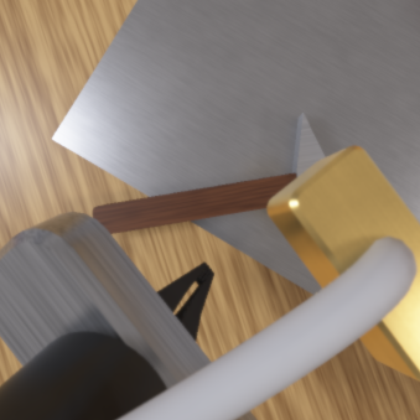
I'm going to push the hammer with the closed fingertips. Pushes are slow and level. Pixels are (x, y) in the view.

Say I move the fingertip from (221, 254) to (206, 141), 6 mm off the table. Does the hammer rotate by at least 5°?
Yes.
